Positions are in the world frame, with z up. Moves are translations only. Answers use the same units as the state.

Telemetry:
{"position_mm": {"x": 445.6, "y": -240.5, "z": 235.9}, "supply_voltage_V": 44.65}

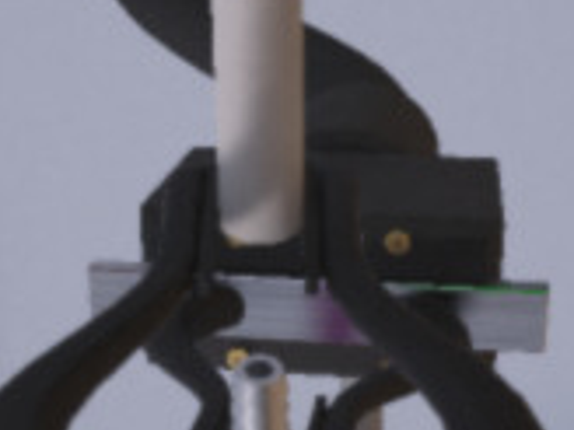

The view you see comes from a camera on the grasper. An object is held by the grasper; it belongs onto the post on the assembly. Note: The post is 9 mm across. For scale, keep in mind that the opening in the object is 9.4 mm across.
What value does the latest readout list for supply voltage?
44.65 V
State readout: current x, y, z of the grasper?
{"x": 445.6, "y": -240.5, "z": 235.9}
